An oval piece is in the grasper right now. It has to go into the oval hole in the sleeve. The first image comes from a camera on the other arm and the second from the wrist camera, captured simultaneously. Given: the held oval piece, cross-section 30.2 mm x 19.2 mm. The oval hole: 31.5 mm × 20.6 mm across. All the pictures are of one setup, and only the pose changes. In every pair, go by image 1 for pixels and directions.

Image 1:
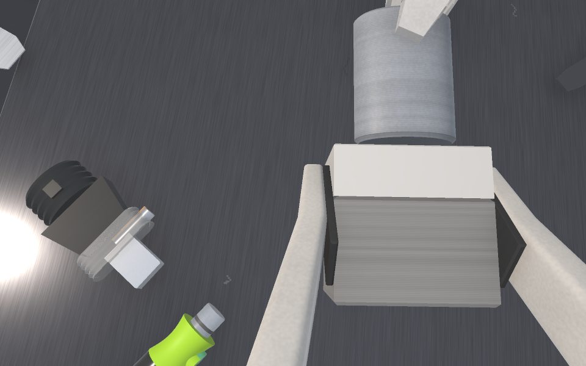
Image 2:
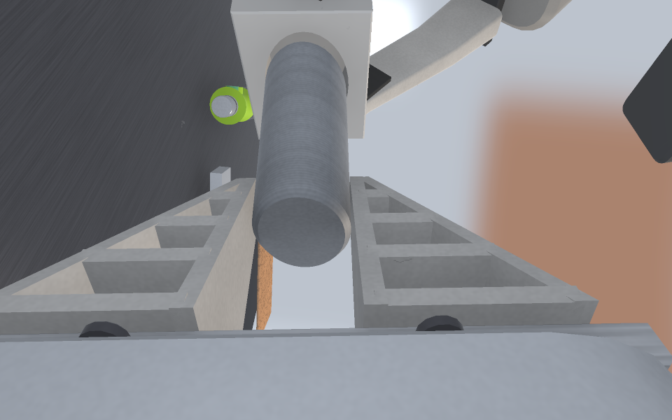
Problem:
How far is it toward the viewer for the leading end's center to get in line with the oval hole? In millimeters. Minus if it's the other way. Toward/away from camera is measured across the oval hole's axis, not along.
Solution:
0.6

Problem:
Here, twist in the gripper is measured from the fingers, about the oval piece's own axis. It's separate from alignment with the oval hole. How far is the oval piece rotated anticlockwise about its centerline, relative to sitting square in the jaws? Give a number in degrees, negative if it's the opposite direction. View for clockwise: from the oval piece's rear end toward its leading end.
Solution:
0

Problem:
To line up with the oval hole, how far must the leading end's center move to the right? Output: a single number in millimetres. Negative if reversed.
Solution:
-2.2

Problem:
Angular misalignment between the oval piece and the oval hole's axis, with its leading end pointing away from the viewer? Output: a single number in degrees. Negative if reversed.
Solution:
0

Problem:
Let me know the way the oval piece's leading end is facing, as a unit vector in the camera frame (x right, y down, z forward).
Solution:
[-0.02, 0.99, -0.16]

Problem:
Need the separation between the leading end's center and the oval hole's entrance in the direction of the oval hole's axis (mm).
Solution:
4.1 mm

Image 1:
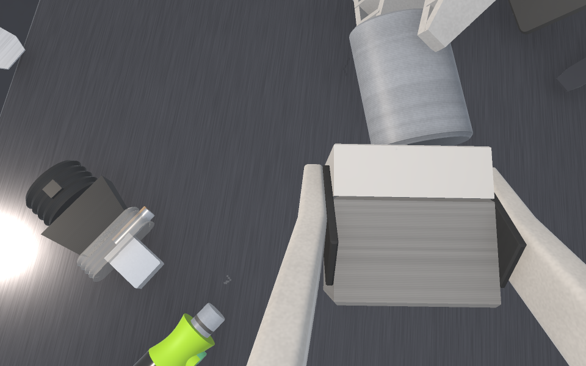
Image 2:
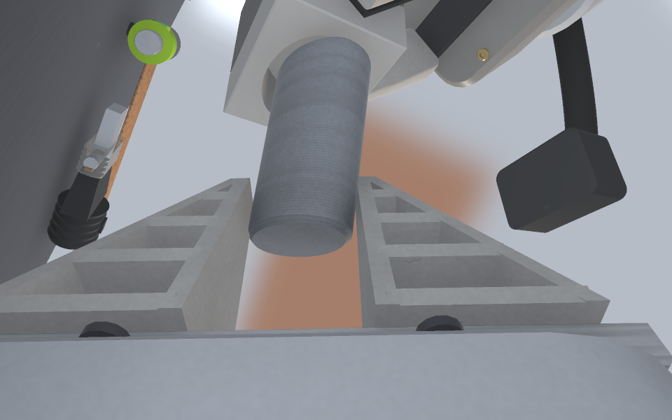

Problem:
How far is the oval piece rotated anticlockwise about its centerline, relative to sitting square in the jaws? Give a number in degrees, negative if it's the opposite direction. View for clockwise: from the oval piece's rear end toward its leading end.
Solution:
-26

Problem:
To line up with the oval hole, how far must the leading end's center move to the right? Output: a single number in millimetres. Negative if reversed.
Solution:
-7.5

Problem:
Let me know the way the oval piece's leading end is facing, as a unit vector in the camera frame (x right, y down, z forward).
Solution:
[0.16, 0.97, -0.17]

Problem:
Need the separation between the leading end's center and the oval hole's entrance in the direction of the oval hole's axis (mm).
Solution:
3.2 mm

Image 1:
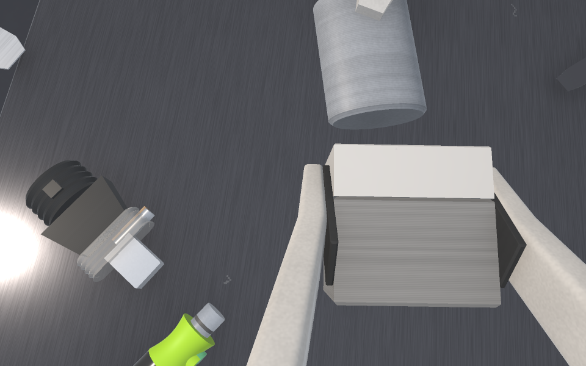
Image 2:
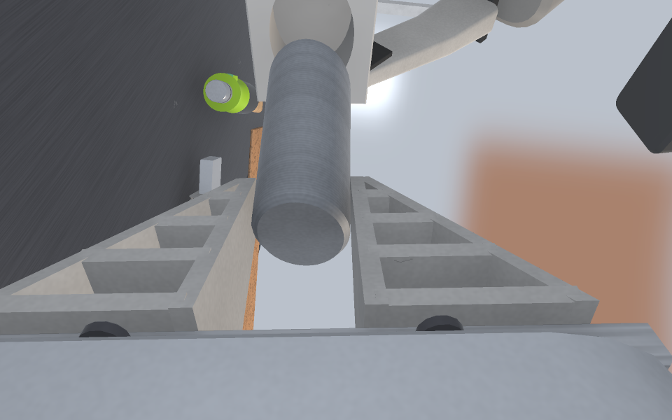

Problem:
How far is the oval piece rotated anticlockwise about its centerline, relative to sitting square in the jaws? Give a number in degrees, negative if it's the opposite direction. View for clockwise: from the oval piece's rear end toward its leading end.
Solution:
0

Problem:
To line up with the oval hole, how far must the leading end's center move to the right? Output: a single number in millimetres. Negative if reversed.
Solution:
5.4

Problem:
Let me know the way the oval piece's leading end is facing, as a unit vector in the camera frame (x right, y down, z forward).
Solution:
[0.11, 0.98, -0.19]

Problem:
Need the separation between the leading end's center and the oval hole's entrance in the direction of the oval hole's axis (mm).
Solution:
11.7 mm
